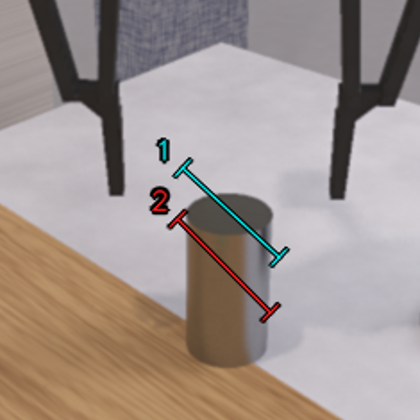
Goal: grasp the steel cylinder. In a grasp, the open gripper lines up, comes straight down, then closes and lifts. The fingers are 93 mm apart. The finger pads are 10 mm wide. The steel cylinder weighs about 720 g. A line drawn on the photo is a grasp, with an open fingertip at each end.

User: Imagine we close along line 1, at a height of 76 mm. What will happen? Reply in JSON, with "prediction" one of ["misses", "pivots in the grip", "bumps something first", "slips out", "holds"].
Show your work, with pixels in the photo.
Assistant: Open fingertips: (182, 168) and (279, 257)
Way in: clear.
Between the pads: nothing. They close 3 mm short of it.
Answer: {"prediction": "misses"}
